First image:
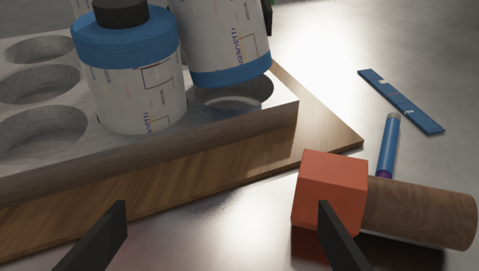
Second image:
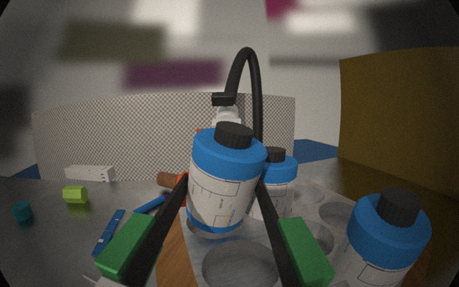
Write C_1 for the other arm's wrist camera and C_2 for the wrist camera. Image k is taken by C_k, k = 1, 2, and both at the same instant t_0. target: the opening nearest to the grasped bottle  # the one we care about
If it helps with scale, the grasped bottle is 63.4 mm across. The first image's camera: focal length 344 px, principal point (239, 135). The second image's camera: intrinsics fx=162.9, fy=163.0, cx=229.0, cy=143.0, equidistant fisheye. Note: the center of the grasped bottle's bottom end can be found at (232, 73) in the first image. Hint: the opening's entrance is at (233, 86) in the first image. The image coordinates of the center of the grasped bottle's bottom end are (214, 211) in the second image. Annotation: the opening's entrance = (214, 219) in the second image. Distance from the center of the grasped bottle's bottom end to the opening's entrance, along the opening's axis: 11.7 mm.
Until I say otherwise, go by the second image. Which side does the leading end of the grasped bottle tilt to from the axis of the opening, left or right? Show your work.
Leading end at (214, 211)
50 mm back along its center line: (223, 176)
If it were straight, that would be at (212, 170)
The difference has a component of 10.1 px right
At about 1.03 px/mm, that's 10.1 / 1.03 = 9.8 mm
Its rear end leans asin(9.8 / 50) = 11° that way, so its leading end points left
Answer: left
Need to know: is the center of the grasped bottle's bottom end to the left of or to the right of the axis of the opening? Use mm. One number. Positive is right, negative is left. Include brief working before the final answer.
Leading end at (214, 211), opening at (214, 219)
Gap along the axis ≈ 11.7 mm
Pushed straight in, it lands at (214, 219)
Its miss has a component of 0.0 px right
Scale that way ≈ 0.87 px/mm
Offset = 0.0 / 0.87 = 0.0 mm
Answer: 0.0
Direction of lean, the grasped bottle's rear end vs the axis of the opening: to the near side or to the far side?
near side
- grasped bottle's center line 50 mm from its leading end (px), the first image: (215, 6)
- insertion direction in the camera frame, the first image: [0.01, 0.78, 0.63]
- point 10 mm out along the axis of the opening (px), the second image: (214, 212)
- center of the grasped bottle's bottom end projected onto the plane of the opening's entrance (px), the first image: (233, 86)
